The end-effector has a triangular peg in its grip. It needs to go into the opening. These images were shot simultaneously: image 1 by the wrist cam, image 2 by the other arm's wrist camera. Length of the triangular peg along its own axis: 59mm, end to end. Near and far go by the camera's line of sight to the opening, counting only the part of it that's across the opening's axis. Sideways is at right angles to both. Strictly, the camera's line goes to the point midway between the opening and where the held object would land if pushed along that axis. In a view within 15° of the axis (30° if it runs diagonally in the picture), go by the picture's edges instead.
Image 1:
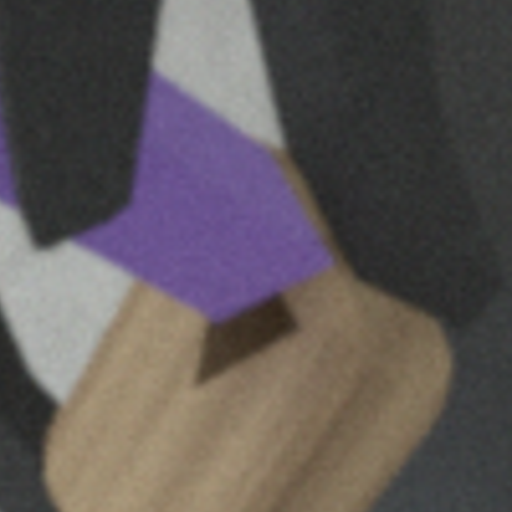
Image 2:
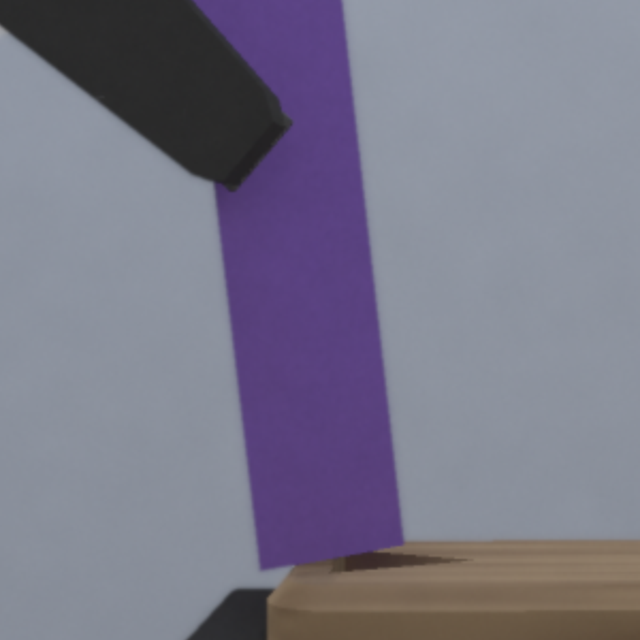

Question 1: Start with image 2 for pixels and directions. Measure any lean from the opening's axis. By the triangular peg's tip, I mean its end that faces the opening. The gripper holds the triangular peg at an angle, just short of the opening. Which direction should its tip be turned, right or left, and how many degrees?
Left, 6 degrees
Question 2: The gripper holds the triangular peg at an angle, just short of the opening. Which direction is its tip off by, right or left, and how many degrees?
Right, 6 degrees
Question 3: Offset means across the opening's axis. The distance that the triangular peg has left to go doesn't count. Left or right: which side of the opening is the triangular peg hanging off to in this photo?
left
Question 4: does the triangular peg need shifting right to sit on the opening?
yes
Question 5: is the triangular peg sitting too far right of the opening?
no
